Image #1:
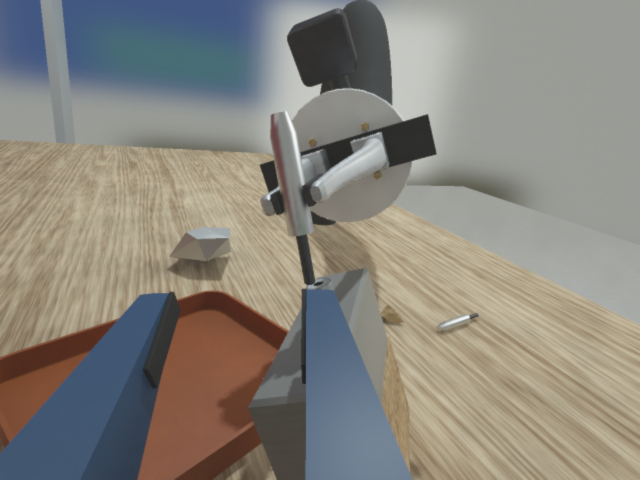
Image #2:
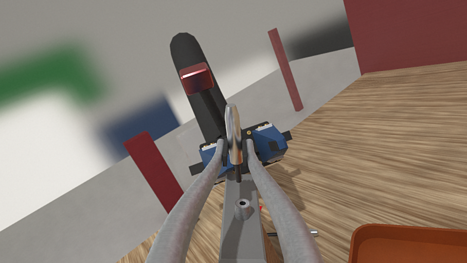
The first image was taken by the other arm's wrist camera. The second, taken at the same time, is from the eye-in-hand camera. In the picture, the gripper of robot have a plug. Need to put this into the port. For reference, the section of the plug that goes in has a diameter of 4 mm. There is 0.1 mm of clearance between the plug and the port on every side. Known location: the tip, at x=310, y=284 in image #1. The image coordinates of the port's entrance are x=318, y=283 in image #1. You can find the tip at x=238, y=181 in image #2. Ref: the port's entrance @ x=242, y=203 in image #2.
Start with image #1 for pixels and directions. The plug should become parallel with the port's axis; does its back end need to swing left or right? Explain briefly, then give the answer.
Tip at x=310, y=284
50 mm back along its center line: x=284, y=139
If it were straight, that would be at x=264, y=142
The difference has a component of 19.9 px right
At about 3.08 px/mm, that's 19.9 / 3.08 = 6.5 mm
Its back end leans asin(6.5 / 50) = 7° that way, so its tip points left
Answer: Left
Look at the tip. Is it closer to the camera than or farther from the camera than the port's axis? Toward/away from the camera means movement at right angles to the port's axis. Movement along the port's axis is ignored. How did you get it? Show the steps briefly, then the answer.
Image #1: tip at x=310, y=284, port at x=318, y=283
Image #2: tip at x=238, y=181, port at x=242, y=203
Let g be the gap along the axis, d the offset away from image #1's camera, and s the offset to the right in image #1
s ≈ -2.9 mm
In image #1 it looks 0.8 mm out along the axis: 0.94 g + 0.34 d = 0.8
In image #2 it looks 14.6 mm out along the axis: 0.79 g - 0.57 d - 0.22 s = 14.6
Solving: g = 6.5 mm, d = -15.5 mm
Answer: Closer
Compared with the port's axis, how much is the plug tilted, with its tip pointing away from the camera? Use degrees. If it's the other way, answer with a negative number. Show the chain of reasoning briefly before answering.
If it were straight, the plug would be seen about 70° from end-on
It's seen about 75° from end-on
Its back end leans 75 - 70 = 5° farther from the camera, so its tip points closer to the camera
Answer: -5
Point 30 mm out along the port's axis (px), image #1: x=295, y=211
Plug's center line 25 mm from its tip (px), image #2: x=235, y=152
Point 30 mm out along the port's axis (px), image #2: x=243, y=162
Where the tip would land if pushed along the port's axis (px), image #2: x=238, y=189
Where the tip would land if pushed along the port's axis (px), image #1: x=315, y=300
